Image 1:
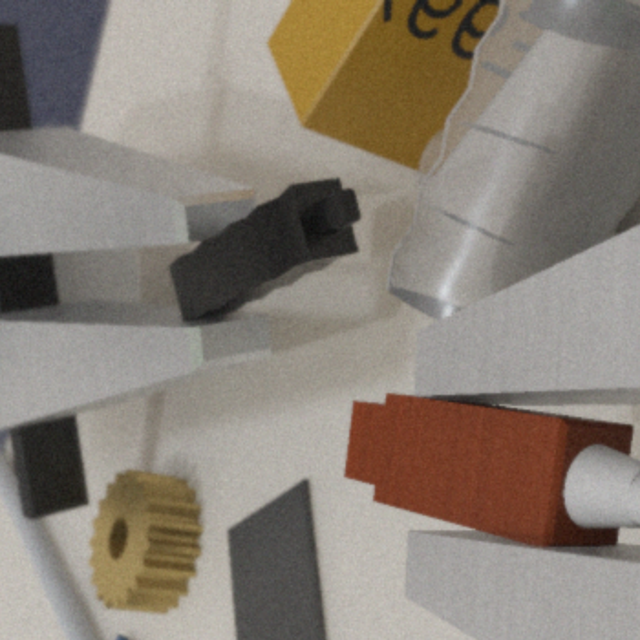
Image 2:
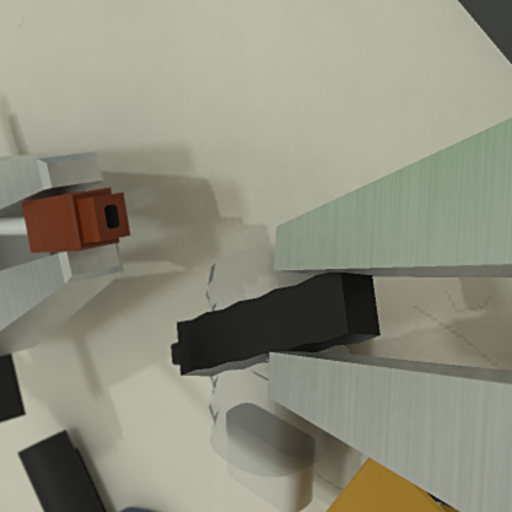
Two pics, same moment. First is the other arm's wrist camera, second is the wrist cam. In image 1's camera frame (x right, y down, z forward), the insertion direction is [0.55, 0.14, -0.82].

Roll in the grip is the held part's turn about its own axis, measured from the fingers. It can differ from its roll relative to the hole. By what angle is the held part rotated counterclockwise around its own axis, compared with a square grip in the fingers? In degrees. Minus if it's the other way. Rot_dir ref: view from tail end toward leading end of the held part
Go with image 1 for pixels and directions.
-1.4

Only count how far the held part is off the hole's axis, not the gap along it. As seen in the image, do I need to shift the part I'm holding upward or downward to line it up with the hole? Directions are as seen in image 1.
downward

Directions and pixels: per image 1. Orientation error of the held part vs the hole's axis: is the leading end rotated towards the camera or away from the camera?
towards

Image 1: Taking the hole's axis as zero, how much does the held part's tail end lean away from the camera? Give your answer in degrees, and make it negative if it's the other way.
5.0

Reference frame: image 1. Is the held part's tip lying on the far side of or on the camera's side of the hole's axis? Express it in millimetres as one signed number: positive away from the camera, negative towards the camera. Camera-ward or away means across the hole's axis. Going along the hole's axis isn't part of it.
3.7

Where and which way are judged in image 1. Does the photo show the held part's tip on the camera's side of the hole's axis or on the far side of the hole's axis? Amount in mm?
far side, 3.7 mm

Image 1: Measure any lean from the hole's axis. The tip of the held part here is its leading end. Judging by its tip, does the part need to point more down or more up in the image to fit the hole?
down

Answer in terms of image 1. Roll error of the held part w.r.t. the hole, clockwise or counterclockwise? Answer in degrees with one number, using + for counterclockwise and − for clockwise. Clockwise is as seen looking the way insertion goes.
-16.0

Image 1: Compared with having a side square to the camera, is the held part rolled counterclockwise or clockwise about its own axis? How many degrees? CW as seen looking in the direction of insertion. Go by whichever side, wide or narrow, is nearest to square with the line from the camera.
counterclockwise, 16.2°
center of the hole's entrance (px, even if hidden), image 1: (372, 440)
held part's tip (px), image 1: (350, 204)
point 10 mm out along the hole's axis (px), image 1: (322, 430)
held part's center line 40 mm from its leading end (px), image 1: (211, 282)
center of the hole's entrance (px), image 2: (112, 216)
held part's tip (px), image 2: (176, 354)
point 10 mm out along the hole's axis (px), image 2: (137, 213)
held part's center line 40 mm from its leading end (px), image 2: (330, 311)
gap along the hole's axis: 12.4 mm
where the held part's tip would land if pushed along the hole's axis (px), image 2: (142, 348)
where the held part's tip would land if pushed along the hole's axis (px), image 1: (416, 200)

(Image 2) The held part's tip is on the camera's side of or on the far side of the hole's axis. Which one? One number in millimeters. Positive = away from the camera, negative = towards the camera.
8.3

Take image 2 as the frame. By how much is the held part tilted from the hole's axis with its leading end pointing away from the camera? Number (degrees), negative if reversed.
-2.5

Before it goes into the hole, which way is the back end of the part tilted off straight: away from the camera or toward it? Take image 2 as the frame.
The back end is tilted 2.5° away from the camera.
